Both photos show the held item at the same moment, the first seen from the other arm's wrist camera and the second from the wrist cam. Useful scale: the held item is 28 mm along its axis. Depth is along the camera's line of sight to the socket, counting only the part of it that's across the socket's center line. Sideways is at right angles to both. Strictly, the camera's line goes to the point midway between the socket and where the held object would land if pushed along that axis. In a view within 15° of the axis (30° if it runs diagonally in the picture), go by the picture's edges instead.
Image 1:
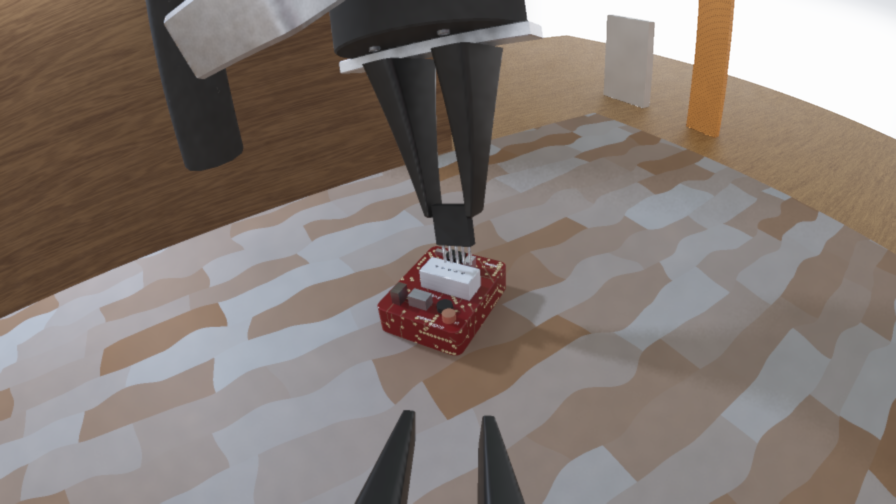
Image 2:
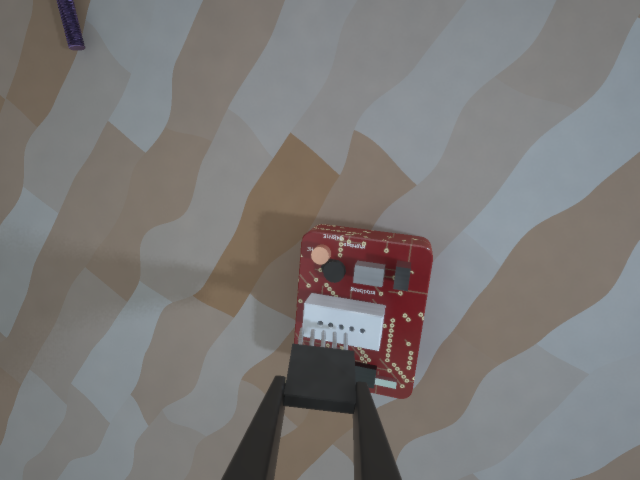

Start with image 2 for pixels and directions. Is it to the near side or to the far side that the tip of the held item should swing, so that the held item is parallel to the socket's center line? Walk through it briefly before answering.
Tip at (323, 331)
20 mm back along its center line: (320, 380)
If it were straight, that would be at (307, 364)
The difference has a component of 10.5 px to the far side
At about 3.17 px/mm, that's 10.5 / 3.17 = 3.3 mm
Its tail end leans asin(3.3 / 20) = 9° that way, so its tip points to the near side
So: Far side

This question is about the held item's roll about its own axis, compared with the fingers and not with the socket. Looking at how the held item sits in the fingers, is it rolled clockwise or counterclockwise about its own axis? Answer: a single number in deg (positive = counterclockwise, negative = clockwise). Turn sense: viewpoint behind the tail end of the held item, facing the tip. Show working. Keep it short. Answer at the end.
Across its tip, its midline runs from (300, 328) to (347, 334)
Square in the fingers, that would run from (300, 330) to (347, 333)
So it's rolled about 3° clockwise
So: -3

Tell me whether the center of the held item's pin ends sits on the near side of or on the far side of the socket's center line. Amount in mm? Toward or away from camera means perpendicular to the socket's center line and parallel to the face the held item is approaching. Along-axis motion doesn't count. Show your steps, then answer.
Image 2: tip at (323, 331), socket at (340, 327)
Image 1: tip at (458, 263), socket at (449, 269)
Let g be the gap along the axis, d the offset away from image 2's camera, and s the offset to the right in image 2
s ≈ -4.3 mm
In image 2 it looks 3.5 mm out along the axis: 0.46 g + 0.89 d + 0.03 s = 3.5
In image 1 it looks 2.4 mm out along the axis: 0.8 g + 0.39 d + 0.45 s = 2.4
Solving: g = 4.6 mm, d = 1.7 mm
So: 1.7 mm to the far side

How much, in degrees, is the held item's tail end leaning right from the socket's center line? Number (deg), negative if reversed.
15
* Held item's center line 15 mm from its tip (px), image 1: (454, 232)
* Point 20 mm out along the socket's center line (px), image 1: (446, 233)
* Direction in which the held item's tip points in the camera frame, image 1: [0.12, 0.95, 0.29]
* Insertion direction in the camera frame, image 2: [0.23, -0.21, 0.95]
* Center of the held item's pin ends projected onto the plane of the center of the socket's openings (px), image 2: (327, 325)
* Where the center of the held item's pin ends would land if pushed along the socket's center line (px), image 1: (458, 271)

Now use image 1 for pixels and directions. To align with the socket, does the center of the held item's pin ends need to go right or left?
Left

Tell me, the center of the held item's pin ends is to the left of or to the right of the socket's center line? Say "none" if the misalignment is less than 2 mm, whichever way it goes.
Right
